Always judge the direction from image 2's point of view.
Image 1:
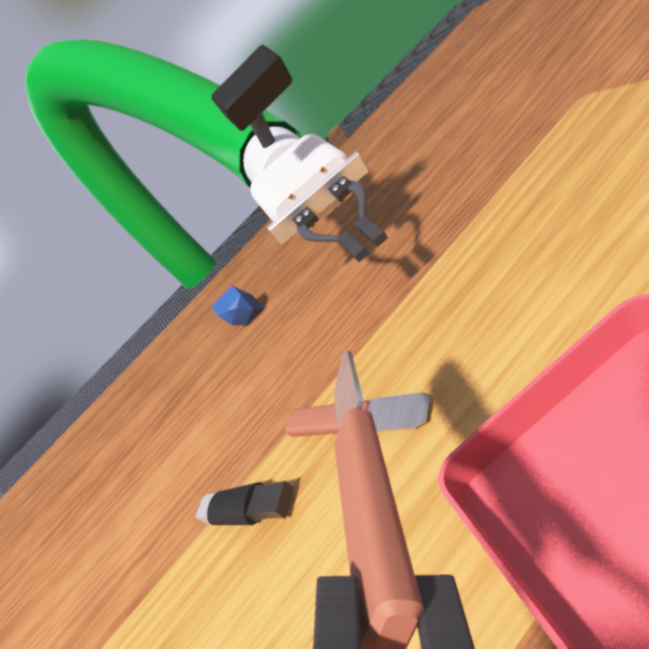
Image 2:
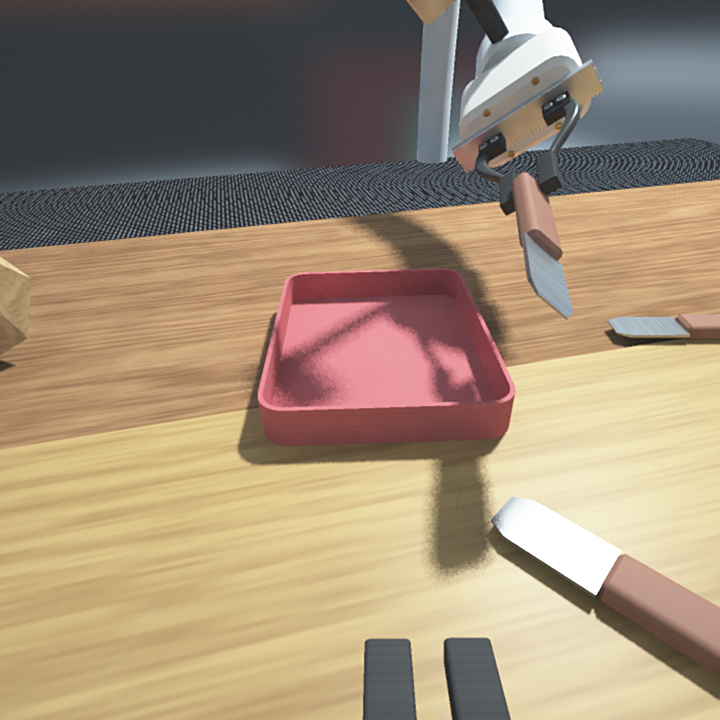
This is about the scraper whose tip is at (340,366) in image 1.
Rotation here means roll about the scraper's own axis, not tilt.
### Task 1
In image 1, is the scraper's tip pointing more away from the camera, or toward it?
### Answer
Away

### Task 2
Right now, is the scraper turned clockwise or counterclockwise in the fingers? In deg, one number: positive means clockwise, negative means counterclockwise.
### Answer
-16
